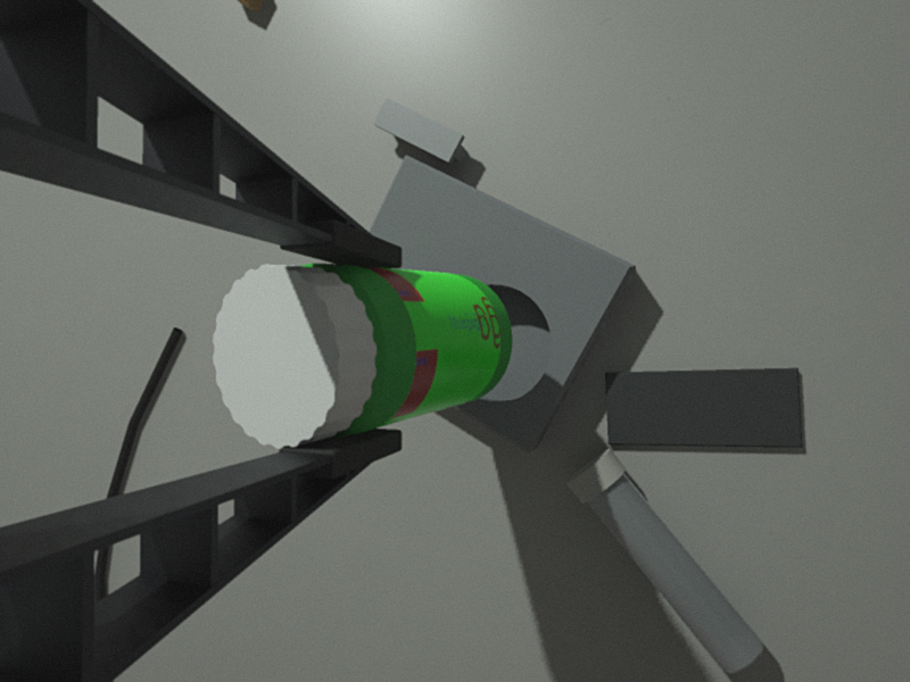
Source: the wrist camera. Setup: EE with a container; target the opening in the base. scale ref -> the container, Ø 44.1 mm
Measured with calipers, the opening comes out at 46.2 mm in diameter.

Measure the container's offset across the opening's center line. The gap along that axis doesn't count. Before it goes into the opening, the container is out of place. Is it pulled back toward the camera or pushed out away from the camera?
Pushed out
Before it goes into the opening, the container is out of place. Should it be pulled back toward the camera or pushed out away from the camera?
Pulled back
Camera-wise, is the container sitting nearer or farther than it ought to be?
farther
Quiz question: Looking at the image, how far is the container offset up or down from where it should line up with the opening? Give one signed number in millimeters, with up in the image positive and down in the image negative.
+1.5 mm
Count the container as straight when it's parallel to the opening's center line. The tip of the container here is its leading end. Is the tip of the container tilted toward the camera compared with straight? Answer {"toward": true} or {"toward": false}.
{"toward": true}
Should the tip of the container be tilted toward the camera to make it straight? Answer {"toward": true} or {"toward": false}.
{"toward": false}
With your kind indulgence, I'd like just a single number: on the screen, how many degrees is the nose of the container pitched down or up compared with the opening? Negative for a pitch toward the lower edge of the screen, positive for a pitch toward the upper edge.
+4°
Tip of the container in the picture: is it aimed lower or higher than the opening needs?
higher
